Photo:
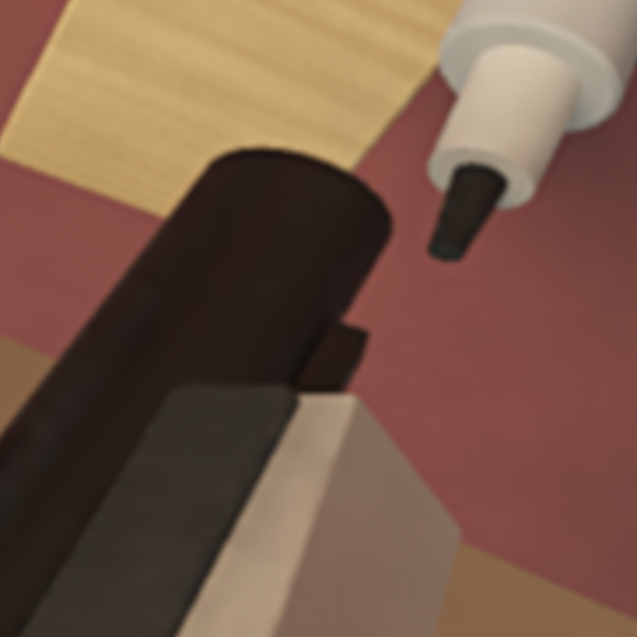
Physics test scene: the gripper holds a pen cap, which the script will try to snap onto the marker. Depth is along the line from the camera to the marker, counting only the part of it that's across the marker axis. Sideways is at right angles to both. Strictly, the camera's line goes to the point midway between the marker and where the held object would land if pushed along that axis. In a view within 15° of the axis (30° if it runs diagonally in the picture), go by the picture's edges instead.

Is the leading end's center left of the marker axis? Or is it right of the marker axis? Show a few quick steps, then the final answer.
Leading end at [302, 202], marker at [445, 253]
Gap along the axis ≈ 3.4 mm
Pushed straight on, it lands at [324, 165]
Its miss has a component of 149.9 px left
Scale that way ≈ 14.05 px/mm
Offset = 149.9 / 14.05 = 10.7 mm
So: Left

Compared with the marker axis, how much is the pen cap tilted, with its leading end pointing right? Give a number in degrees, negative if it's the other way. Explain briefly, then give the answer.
Leading end at [302, 202]
20 mm back along its center line: [125, 465]
If it were straight, that would be at [139, 471]
The difference has a component of 15.5 px left
At about 18.88 px/mm, that's 15.5 / 18.88 = 0.8 mm
Its rear end leans asin(0.8 / 20) = 2° that way, so its leading end points right
So: 2

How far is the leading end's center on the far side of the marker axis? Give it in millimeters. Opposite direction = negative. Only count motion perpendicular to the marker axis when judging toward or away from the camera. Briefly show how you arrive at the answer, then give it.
Leading end at [302, 202], marker at [445, 253]
Gap along the axis ≈ 3.4 mm
Pushed straight on, it lands at [324, 165]
Its miss has a component of 45.8 px towards the camera
Scale that way ≈ 7.01 px/mm
Offset = 45.8 / 7.01 = 6.5 mm
So: -6.5

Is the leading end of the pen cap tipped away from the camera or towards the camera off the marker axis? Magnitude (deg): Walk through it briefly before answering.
Leading end at [302, 202]
20 mm back along its center line: [125, 465]
If it were straight, that would be at [139, 471]
The difference has a component of 2.5 px towards the camera
At about 6.58 px/mm, that's 2.5 / 6.58 = 0.4 mm
Its rear end leans asin(0.4 / 20) = 1° that way, so its leading end points away from the camera
So: 1° away
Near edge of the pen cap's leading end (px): [323, 155]
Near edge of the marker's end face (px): [450, 245]
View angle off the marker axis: 61°
